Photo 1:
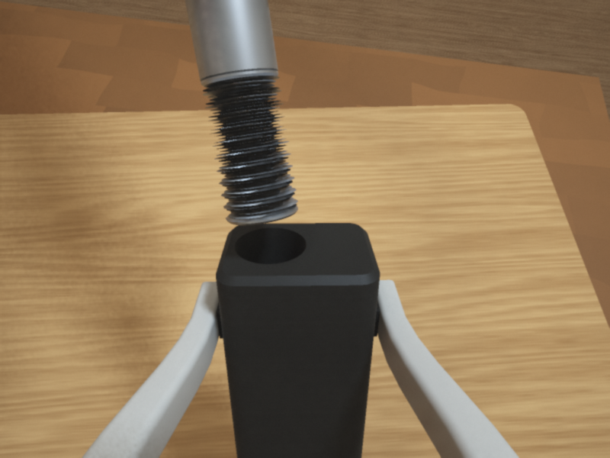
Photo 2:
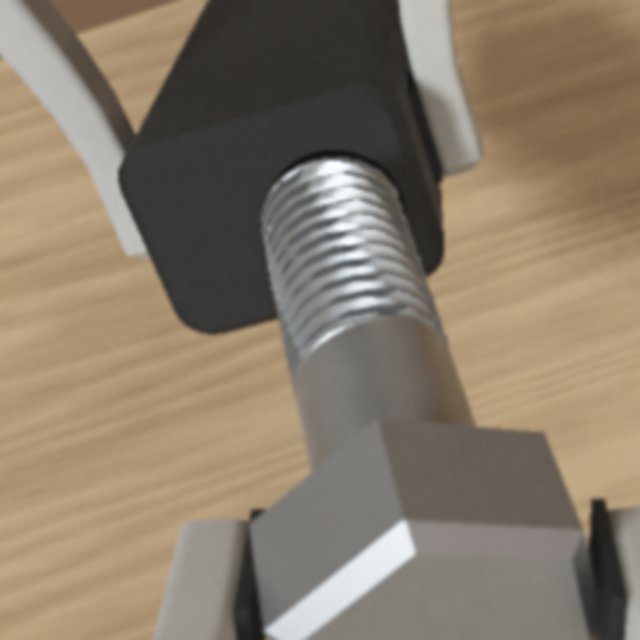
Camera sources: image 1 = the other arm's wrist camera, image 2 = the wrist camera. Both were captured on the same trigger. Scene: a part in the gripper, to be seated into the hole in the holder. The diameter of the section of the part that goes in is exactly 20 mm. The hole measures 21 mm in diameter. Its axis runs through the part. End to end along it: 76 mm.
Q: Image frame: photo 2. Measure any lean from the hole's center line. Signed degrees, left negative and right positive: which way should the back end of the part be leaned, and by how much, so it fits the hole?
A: -13°

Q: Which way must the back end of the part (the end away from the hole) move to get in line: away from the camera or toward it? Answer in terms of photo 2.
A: Toward it

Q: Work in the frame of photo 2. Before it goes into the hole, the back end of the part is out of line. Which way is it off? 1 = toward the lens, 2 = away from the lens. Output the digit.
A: 2

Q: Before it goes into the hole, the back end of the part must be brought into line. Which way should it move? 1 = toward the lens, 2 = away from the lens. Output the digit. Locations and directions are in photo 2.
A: 1

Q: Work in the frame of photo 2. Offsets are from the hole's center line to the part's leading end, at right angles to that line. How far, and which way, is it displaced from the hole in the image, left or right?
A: 1.0 mm left

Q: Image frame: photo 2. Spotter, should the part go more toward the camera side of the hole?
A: No
